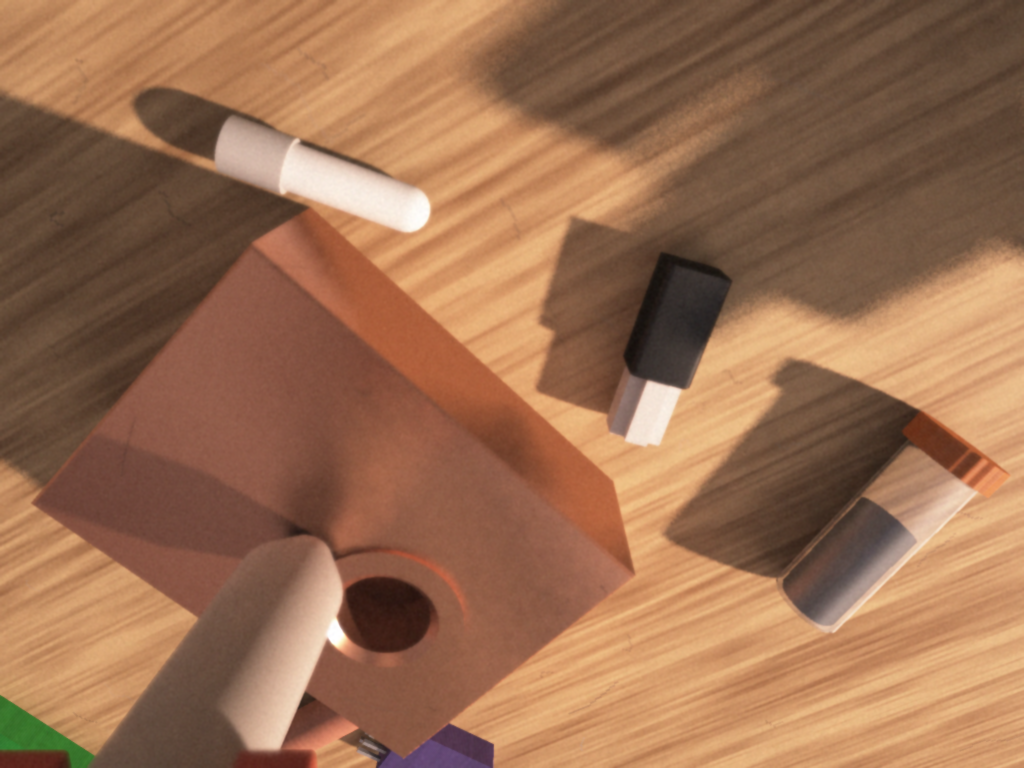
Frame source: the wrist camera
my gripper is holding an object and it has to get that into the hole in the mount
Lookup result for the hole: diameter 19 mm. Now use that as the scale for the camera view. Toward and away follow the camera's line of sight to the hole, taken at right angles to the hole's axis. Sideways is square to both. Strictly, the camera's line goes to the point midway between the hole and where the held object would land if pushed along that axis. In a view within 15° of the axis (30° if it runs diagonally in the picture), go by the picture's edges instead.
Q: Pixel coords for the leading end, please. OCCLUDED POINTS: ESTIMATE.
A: [306, 558]

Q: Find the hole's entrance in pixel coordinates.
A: [381, 622]

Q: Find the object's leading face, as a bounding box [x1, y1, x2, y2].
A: [280, 535, 331, 581]

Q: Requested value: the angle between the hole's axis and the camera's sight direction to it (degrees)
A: 41°

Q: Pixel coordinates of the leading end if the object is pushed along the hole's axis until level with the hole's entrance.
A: [307, 555]

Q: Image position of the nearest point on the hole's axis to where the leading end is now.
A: [380, 624]

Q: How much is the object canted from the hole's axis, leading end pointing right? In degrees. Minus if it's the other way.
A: 3

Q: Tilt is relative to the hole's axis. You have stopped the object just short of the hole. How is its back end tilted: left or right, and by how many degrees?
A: Left, 3°

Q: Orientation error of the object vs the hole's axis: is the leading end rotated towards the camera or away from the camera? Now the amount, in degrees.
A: Away, 7°

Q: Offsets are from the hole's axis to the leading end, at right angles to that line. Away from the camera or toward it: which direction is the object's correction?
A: Away from the camera.

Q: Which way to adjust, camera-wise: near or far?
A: Far.
